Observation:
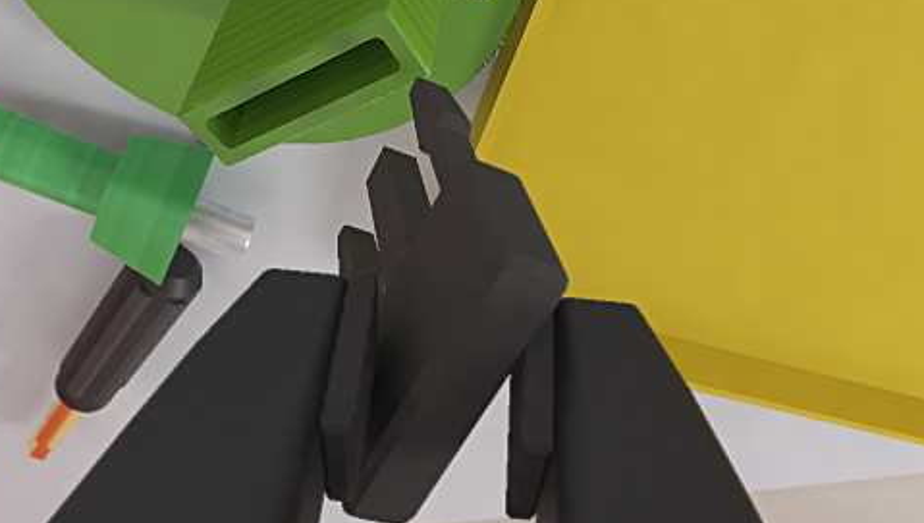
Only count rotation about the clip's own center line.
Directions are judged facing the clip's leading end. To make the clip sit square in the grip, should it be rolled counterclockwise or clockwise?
clockwise
